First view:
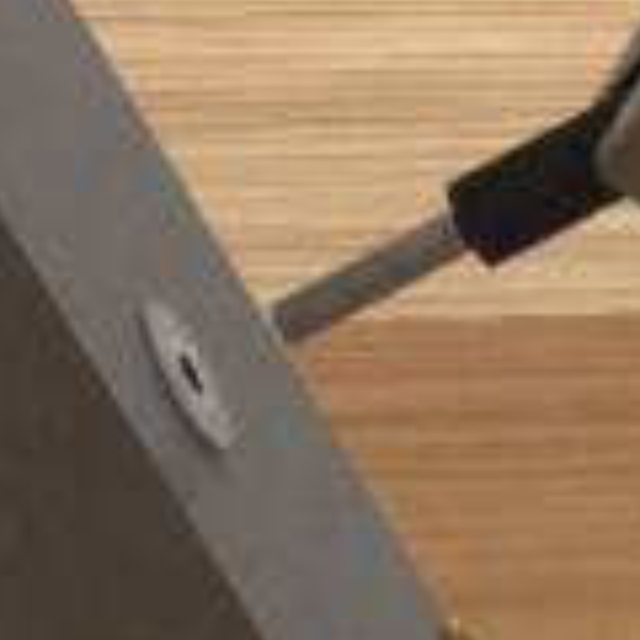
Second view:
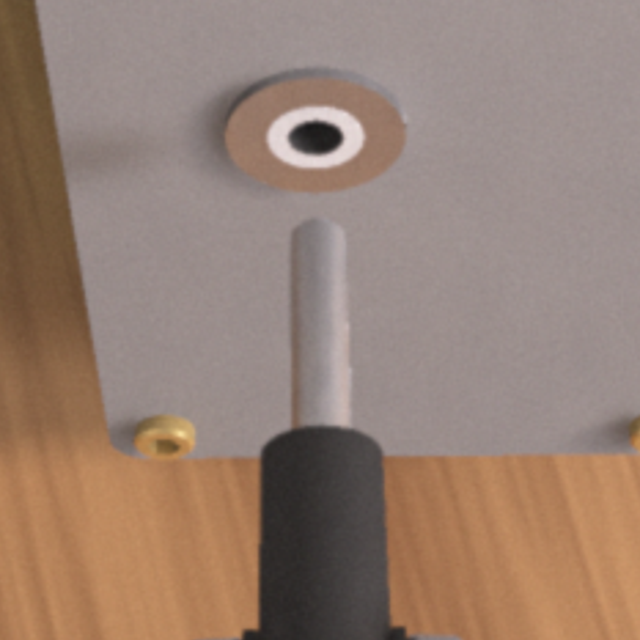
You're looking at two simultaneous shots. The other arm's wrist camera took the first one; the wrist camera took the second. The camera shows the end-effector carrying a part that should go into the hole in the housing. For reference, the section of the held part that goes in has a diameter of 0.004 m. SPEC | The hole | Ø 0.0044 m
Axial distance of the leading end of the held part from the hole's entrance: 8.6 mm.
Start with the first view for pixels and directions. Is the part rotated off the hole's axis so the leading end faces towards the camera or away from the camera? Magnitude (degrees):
0°
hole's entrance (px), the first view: (190, 374)
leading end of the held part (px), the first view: (279, 326)
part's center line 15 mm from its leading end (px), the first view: (436, 243)
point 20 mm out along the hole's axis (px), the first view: (398, 263)
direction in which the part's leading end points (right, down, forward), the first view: [-0.86, 0.47, 0.18]
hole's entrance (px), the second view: (315, 137)
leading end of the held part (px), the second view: (317, 229)
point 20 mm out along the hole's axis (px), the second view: (320, 367)
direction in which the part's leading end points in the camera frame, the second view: [-0.01, -0.71, 0.70]
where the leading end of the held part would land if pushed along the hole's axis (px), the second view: (315, 137)
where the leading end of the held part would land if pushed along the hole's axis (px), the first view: (190, 374)
